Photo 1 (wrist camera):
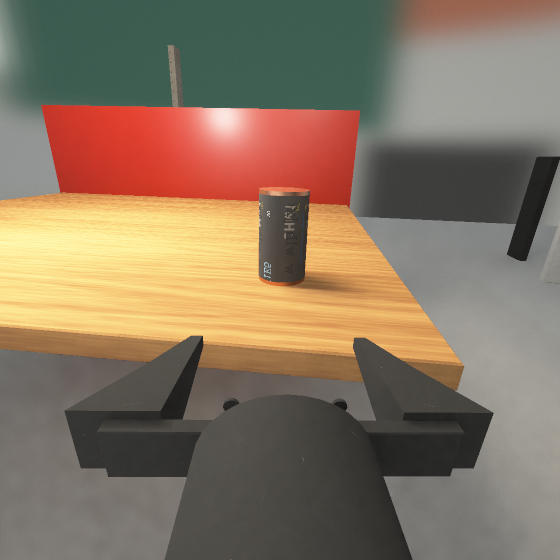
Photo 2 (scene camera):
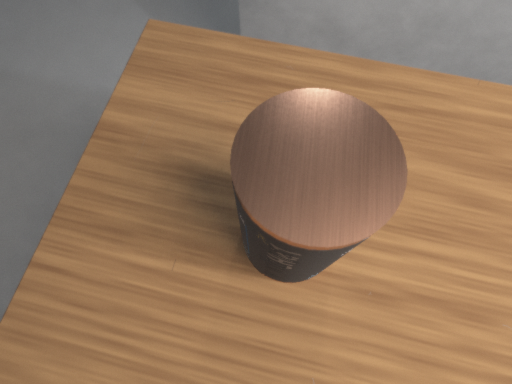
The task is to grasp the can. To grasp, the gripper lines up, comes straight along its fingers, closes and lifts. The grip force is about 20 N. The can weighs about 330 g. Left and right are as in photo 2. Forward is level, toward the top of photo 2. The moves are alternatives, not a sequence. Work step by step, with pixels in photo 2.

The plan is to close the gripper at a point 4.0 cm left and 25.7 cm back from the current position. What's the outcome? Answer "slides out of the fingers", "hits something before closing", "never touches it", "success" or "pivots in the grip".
Open fingertips: (225, 185) and (376, 201)
Their height above the table: 6.4 cm
Way in: clear.
The fingers overlap it by 2.4 cm from their tips.
Width at the pads: 6.3 cm
Once gripped, the pads press on it about 15° from head-on.
Weight: about 330 g
Center of mass: (298, 210)
The pads can hold that.
Answer: success

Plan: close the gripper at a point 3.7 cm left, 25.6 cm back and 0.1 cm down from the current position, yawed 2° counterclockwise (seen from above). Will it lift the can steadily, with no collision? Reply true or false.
Open fingertips: (230, 186) and (380, 197)
Their height above the table: 6.3 cm
Way in: clear.
The fingers overlap it by 2.3 cm from their tips.
Width at the pads: 6.1 cm
Once gripped, the pads press on it about 20° from head-on.
Weight: about 330 g
Center of mass: (298, 210)
The pads can hold that.
Answer: true

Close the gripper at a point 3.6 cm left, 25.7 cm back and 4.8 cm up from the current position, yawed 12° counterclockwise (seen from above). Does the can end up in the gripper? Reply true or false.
Open fingertips: (223, 162) and (423, 144)
Their height above the table: 11.2 cm
Way in: clear.
The fingers overlap it by 2.6 cm from their tips.
Width at the pads: 6.3 cm
Once gripped, the pads press on it about 10° from head-on.
Weight: about 330 g
Center of mass: (298, 210)
The pads can hold that.
Answer: true
